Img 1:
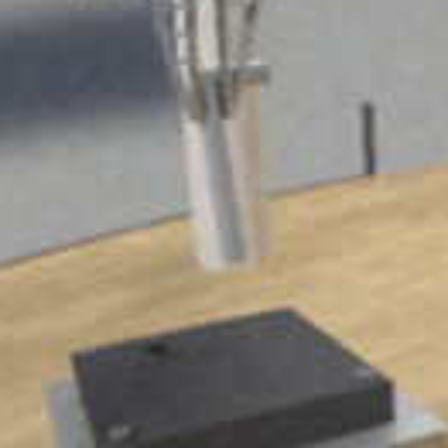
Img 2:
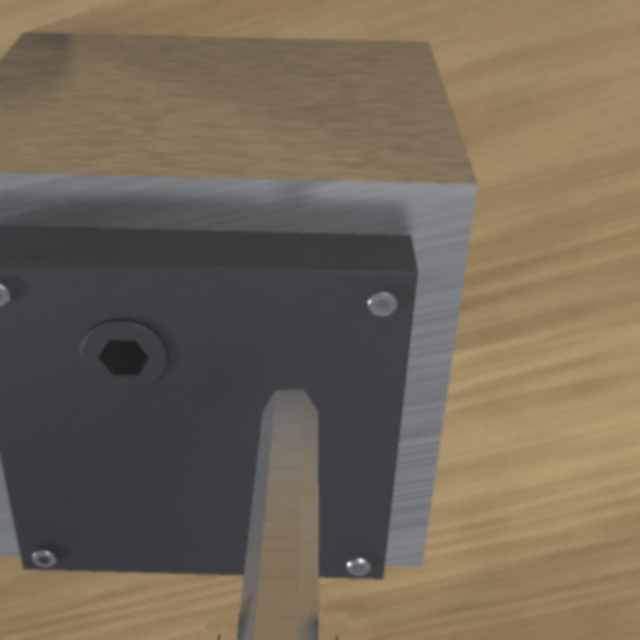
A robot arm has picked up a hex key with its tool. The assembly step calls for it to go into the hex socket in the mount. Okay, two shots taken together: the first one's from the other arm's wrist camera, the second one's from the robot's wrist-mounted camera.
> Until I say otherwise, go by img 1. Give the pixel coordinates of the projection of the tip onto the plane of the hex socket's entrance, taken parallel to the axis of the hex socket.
(242, 322)

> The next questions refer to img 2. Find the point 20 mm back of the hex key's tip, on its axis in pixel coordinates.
(286, 483)

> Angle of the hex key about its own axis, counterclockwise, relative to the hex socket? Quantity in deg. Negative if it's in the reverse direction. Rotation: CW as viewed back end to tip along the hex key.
+2

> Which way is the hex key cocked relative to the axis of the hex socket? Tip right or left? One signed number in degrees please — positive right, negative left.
+3

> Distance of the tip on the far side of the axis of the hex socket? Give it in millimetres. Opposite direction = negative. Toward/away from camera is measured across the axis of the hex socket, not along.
-11

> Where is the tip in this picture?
(290, 409)

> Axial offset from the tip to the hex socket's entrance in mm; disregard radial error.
19 mm

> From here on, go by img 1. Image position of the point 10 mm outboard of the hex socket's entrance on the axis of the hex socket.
(152, 316)

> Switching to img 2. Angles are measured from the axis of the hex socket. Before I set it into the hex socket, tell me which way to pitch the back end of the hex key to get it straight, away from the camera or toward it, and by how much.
Away from the camera by 14°

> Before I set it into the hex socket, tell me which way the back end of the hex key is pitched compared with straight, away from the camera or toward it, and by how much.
Toward the camera by 14°

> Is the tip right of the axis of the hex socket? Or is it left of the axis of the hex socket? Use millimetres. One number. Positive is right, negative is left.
+27

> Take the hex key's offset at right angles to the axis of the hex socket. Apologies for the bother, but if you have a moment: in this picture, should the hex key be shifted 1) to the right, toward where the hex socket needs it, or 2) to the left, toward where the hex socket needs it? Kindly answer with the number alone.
2

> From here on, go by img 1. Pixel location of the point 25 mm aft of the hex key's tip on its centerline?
(221, 182)

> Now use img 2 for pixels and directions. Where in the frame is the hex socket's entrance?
(123, 357)

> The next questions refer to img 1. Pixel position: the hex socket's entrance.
(157, 348)

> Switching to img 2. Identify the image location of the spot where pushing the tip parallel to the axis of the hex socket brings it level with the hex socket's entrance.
(292, 330)

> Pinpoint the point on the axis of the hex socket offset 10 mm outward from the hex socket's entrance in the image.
(113, 397)

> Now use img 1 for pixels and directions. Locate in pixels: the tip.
(235, 263)

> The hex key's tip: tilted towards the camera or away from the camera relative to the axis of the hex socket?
towards

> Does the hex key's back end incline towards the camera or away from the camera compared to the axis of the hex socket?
away
